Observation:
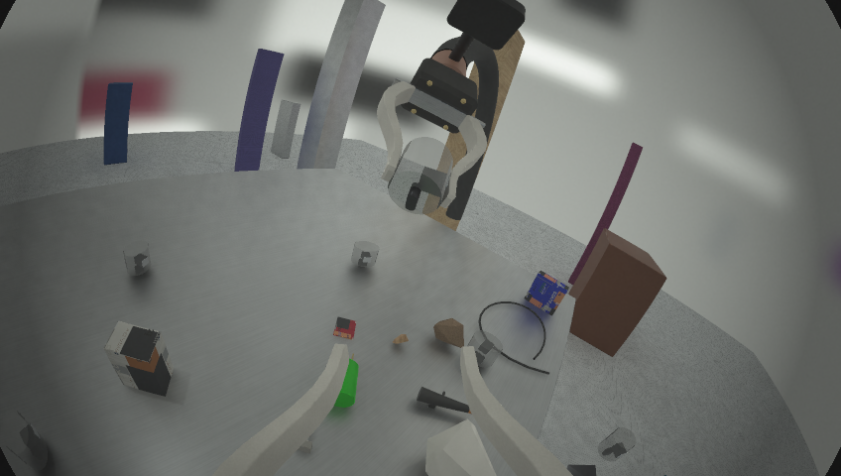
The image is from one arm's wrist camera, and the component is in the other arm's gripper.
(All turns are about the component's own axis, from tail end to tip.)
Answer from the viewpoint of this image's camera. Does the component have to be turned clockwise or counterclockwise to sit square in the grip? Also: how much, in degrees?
Clockwise, 14°
